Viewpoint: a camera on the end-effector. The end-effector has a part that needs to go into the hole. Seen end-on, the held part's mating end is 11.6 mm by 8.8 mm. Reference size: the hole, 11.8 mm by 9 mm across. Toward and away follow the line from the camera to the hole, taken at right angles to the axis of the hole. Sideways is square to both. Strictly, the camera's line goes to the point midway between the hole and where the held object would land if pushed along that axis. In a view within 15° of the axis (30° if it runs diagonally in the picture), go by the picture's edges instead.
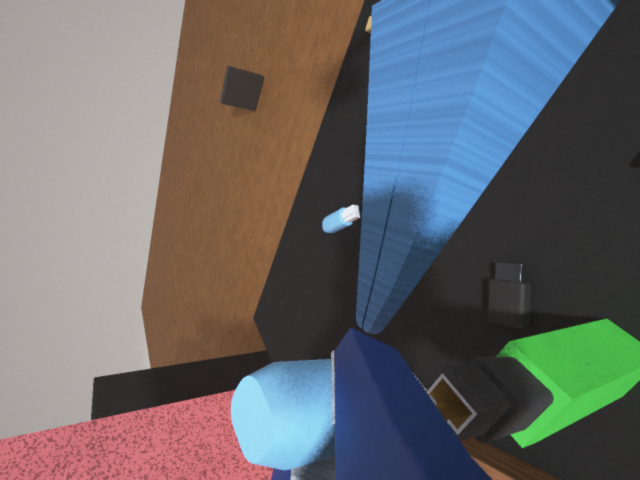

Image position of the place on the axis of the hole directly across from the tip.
[411, 409]
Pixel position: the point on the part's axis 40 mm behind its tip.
[289, 411]
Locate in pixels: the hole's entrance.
[449, 403]
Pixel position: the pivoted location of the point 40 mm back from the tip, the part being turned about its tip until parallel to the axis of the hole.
[286, 405]
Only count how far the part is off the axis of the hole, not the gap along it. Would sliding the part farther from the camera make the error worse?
No
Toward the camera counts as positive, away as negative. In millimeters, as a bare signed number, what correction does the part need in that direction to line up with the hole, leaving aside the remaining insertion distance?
-1.8
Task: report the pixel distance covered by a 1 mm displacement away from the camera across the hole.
3.1
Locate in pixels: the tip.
[413, 391]
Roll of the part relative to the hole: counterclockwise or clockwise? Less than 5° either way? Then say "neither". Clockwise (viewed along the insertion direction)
neither
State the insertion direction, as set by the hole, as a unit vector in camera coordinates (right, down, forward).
[0.75, 0.19, 0.63]
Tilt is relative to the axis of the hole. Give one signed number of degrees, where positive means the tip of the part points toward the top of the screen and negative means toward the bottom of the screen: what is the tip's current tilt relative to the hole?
2
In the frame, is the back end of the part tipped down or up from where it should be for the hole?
down
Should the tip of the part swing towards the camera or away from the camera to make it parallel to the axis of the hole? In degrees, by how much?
towards, 1°
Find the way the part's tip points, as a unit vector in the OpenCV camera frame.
[0.74, 0.17, 0.65]
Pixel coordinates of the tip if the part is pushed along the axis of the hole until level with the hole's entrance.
[451, 387]
